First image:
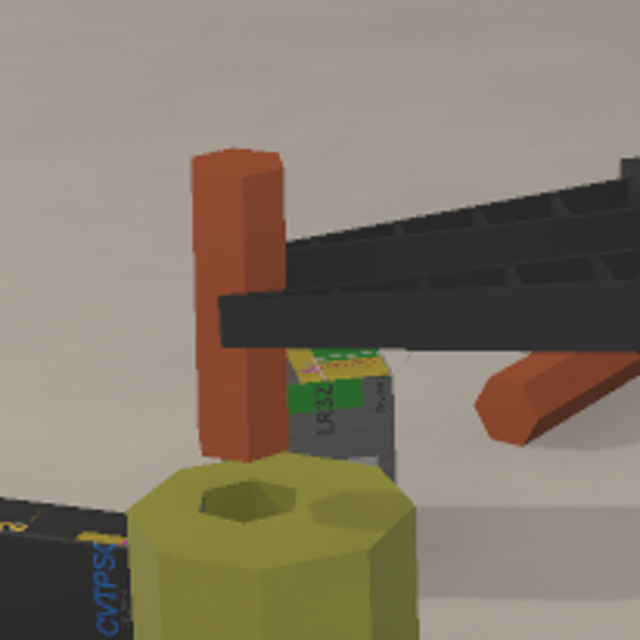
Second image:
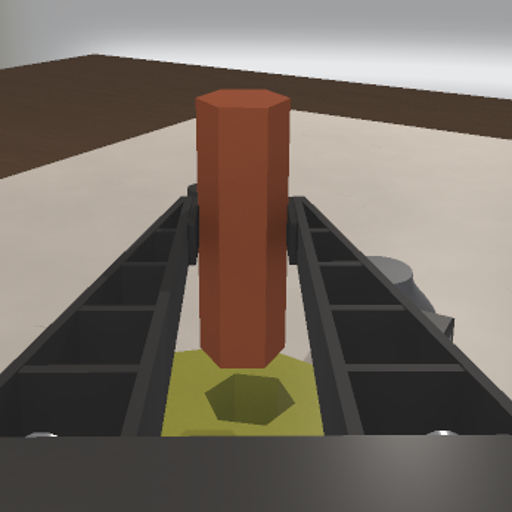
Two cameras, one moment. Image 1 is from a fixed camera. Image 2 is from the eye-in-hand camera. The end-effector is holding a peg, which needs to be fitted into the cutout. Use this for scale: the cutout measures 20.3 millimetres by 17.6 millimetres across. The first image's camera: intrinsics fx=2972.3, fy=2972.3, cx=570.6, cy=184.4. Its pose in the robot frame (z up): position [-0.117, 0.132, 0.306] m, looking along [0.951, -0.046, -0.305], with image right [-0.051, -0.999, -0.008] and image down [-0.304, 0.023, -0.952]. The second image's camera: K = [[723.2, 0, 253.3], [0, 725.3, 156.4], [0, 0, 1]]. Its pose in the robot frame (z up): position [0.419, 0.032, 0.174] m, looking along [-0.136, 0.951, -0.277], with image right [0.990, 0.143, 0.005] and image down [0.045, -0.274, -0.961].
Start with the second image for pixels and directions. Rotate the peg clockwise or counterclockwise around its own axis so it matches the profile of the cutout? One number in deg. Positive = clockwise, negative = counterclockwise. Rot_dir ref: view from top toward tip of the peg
+10.9

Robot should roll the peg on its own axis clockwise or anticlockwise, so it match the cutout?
clockwise

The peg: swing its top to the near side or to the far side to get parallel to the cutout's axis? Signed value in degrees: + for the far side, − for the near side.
+1.3

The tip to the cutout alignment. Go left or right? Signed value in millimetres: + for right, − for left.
+1.5

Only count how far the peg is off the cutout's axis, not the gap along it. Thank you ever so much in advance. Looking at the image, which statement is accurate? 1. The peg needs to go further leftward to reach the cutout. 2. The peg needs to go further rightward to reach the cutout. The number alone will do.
2
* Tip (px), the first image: [243, 444]
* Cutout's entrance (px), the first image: [248, 500]
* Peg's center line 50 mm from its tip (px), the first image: [237, 187]
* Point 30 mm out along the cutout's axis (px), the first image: [241, 351]
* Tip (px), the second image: [242, 347]
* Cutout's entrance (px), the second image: [249, 398]
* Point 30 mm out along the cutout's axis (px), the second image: [250, 272]
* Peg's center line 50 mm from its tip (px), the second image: [243, 122]
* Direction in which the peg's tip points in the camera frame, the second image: [-0.01, 0.95, 0.30]
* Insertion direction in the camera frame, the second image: [-0.01, 0.96, 0.28]
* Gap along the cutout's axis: 12.2 mm
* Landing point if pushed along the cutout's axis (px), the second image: [242, 396]
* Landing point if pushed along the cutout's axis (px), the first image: [246, 504]
